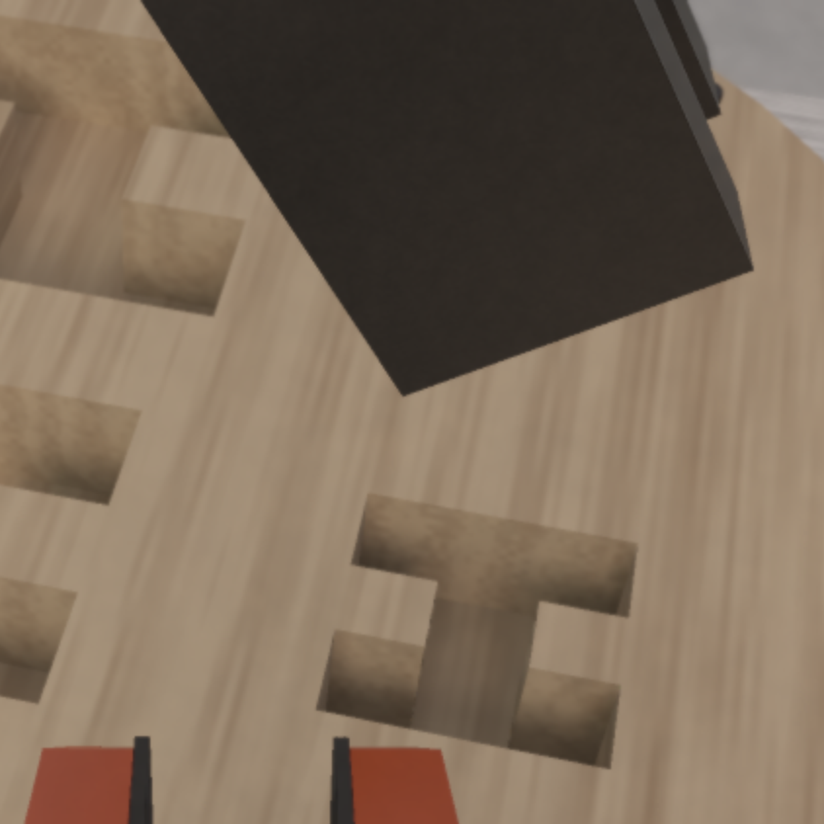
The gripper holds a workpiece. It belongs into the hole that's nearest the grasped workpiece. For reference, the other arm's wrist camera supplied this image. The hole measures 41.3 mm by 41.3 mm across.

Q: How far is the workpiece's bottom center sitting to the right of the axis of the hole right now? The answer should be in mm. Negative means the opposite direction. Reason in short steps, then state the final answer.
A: Bottom at x=558, y=218, hole at x=482, y=623
Gap along the axis ≈ 75.1 mm
Pushed straight in, it lands at x=474, y=615
Its miss has a component of 9.5 px to the left
Scale that way ≈ 6.95 px/mm
Offset = 9.5 / 6.95 = 1.4 mm
Answer: -1.4
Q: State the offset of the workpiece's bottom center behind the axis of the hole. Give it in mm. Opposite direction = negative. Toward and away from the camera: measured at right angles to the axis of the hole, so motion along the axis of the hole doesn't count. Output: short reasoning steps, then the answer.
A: Bottom at x=558, y=218, hole at x=482, y=623
Gap along the axis ≈ 75.1 mm
Pushed straight in, it lands at x=474, y=615
Its miss has a component of 6.6 px away from the viewer
Scale that way ≈ 5.43 px/mm
Offset = 6.6 / 5.43 = 1.2 mm
Answer: +1.2
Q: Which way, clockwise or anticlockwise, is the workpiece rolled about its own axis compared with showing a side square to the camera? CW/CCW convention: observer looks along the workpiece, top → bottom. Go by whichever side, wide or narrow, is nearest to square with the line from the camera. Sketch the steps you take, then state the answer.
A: Across its bottom, its midline runs from x=399, y=279 to x=729, y=151
Square to the camera, that would run from x=404, y=303 to x=719, y=128
So it's rolled about 13° clockwise
Answer: clockwise
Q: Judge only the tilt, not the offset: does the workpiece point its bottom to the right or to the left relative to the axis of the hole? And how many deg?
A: right, 30°
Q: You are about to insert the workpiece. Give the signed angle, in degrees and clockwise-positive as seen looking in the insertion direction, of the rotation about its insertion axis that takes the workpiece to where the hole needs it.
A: +11°
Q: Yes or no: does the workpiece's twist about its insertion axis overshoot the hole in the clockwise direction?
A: No
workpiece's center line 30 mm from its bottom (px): x=450, y=13
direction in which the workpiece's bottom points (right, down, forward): [0.49, 0.58, 0.65]
